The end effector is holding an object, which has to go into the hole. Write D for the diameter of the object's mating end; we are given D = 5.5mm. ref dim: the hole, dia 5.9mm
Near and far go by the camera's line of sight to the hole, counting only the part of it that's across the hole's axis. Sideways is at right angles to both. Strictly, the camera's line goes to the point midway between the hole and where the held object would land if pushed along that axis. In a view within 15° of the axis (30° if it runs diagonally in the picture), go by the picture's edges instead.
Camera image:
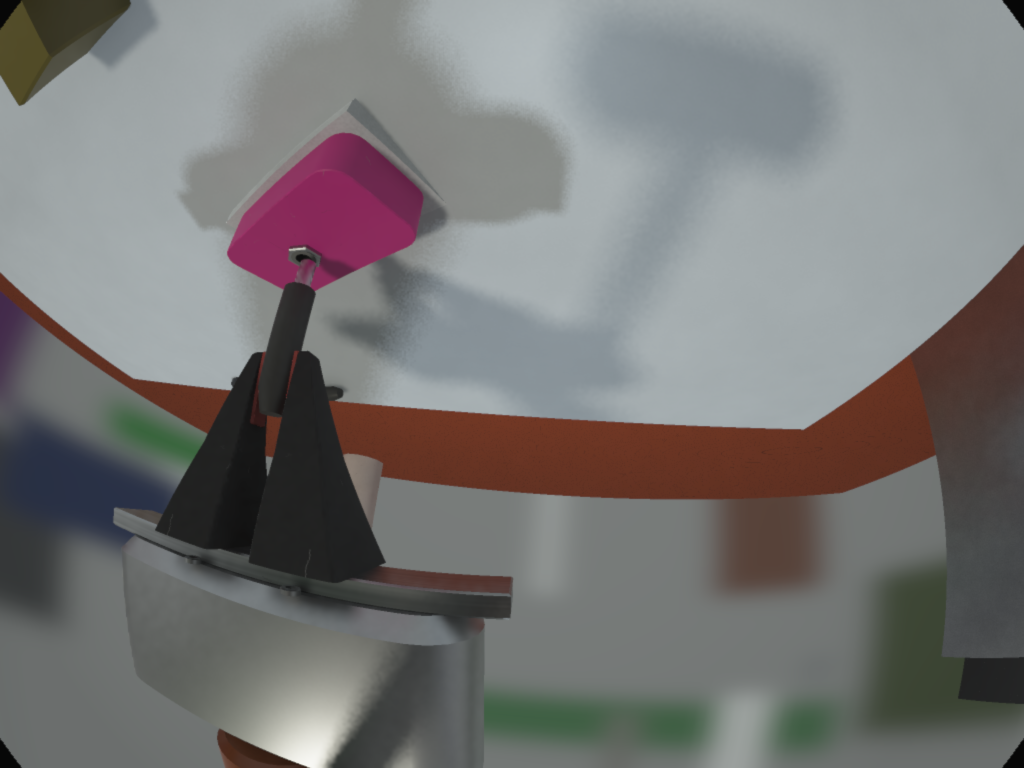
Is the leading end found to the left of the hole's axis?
no
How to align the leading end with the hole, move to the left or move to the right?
left
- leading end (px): [309, 262]
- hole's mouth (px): [303, 259]
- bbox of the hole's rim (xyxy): [295, 253, 312, 264]
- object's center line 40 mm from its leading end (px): [277, 380]
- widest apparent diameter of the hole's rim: 17 px
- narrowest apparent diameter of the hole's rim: 9 px
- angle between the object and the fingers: 2 deg
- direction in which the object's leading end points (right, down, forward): [0.03, -0.95, 0.32]
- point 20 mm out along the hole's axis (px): [287, 313]
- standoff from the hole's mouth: 1 mm
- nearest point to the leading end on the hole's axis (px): [302, 261]
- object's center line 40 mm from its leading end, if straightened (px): [279, 381]
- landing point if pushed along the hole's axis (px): [310, 259]
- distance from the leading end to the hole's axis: 2 mm
